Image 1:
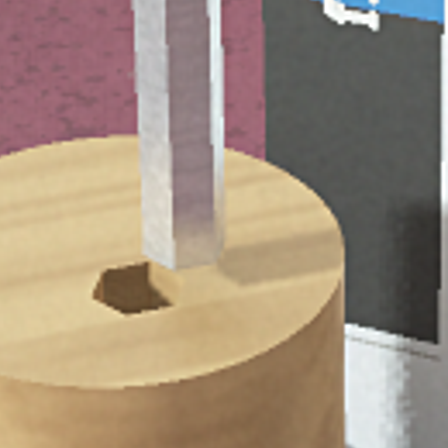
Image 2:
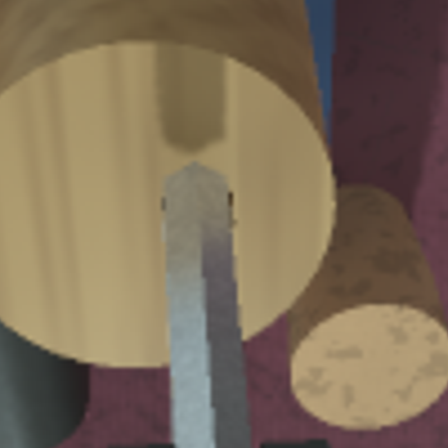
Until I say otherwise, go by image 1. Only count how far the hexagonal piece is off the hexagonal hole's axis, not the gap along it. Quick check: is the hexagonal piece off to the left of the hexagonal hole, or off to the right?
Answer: It's off to the right.

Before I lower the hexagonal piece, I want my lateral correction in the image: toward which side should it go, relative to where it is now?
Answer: The left.

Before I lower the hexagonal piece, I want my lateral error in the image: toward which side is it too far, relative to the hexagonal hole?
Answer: The right.

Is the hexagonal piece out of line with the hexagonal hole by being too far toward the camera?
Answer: No

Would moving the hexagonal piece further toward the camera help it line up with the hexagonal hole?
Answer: Yes

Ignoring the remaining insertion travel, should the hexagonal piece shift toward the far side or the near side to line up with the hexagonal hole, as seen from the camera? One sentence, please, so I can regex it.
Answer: It should shift toward the near side.
